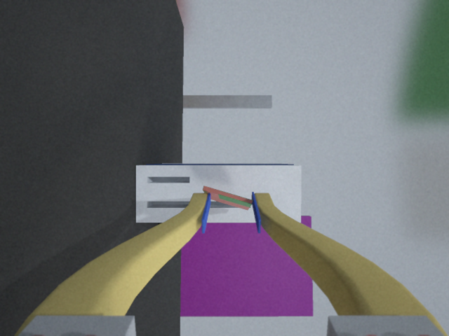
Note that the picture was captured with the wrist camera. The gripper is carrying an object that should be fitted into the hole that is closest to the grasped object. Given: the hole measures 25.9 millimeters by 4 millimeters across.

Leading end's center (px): [228, 202]
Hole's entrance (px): [229, 204]
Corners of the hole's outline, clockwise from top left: [208, 201], [250, 201], [250, 207], [208, 207]
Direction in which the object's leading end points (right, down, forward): [0.00, 0.26, 0.97]
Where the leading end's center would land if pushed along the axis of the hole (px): [228, 200]
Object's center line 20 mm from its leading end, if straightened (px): [227, 208]
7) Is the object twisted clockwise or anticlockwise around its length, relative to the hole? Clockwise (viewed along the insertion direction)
Clockwise
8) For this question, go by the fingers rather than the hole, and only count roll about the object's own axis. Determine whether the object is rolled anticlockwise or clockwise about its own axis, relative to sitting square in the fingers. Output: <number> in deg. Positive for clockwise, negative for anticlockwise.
+16
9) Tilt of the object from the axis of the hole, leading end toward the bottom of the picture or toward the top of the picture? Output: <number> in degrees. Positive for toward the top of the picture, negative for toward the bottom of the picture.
-15
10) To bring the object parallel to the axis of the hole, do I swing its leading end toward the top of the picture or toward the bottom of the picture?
Up
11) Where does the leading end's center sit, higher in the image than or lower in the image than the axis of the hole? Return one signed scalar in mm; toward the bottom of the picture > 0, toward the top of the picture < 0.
-2
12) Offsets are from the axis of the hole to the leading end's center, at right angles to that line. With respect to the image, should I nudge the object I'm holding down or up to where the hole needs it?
down
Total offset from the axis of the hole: 2 mm
